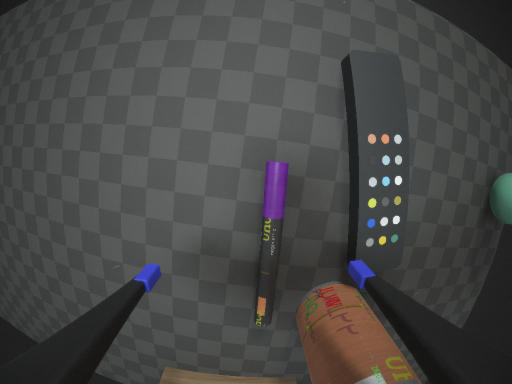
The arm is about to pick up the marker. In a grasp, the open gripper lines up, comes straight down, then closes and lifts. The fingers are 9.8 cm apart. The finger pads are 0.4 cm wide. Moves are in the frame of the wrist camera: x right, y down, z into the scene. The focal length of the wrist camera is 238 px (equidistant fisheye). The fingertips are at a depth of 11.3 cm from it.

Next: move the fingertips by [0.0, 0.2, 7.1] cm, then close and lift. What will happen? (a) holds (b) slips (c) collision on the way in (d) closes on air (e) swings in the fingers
a

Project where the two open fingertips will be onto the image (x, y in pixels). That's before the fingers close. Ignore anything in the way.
[193, 245] and [315, 243]

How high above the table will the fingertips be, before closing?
0.5 cm

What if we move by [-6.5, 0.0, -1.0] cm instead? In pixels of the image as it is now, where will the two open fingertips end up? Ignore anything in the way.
[60, 261] and [220, 277]

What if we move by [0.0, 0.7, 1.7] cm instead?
[172, 271] and [337, 269]

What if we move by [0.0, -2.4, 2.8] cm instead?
[175, 219] and [333, 216]

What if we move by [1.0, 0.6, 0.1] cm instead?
[180, 282] and [363, 275]
